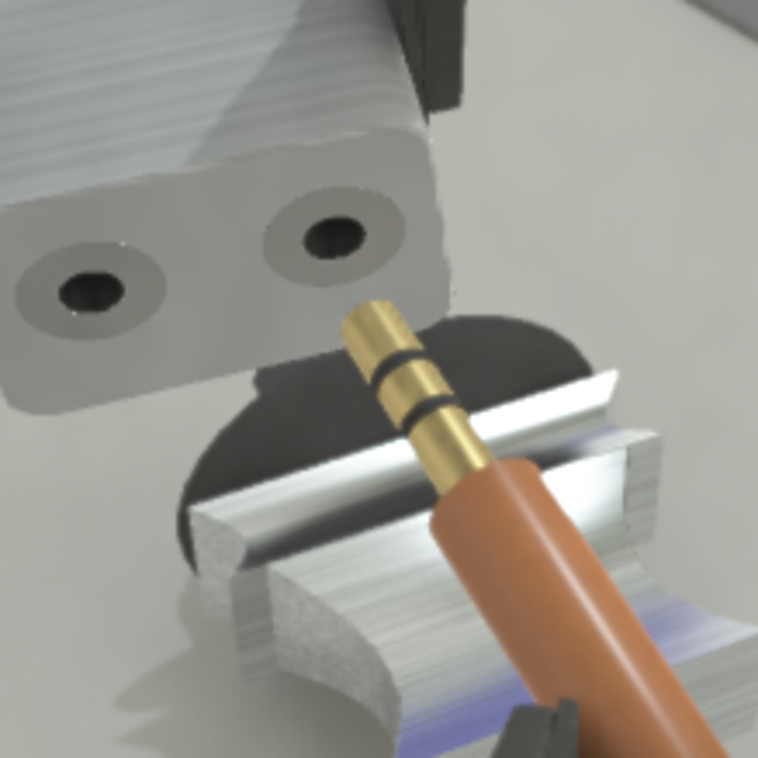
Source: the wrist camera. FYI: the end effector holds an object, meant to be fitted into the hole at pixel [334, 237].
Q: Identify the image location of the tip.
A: [364, 317]

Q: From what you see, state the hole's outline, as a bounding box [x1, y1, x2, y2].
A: [302, 215, 366, 259]

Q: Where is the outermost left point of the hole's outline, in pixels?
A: [303, 245]

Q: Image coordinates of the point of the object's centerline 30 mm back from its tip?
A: [638, 739]

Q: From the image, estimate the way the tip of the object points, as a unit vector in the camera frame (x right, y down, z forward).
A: [-0.51, -0.76, 0.40]

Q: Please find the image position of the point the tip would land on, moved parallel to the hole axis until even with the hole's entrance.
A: [320, 161]

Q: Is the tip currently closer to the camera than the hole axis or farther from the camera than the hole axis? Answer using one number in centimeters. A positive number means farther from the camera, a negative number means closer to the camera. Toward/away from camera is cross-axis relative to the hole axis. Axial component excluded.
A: -0.67

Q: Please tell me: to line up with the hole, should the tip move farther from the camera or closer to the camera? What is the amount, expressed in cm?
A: Farther, 0.67 cm

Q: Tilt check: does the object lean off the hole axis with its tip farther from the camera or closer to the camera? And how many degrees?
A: Closer, 1 degree
